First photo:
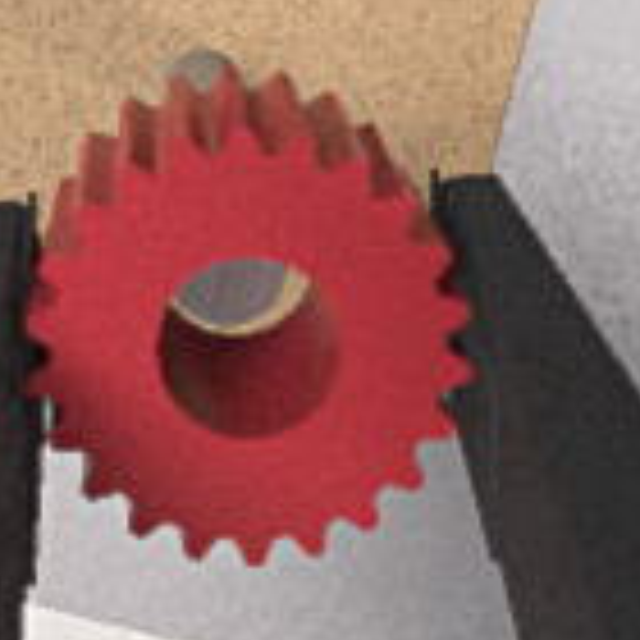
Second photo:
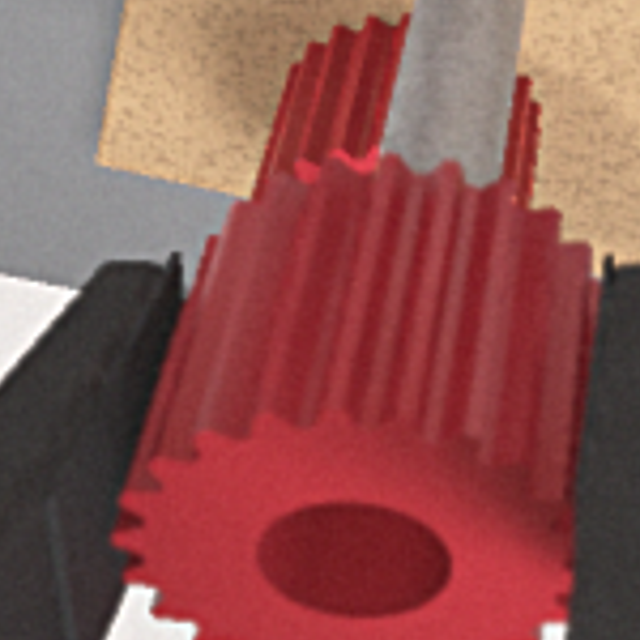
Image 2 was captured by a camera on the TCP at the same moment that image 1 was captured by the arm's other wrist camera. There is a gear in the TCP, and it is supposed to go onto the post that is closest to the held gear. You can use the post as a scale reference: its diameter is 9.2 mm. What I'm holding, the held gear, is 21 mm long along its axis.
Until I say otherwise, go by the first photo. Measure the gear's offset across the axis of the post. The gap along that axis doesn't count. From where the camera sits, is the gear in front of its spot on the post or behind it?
in front
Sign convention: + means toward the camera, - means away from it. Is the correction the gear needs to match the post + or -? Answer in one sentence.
The correction is -.
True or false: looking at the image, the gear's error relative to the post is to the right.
True
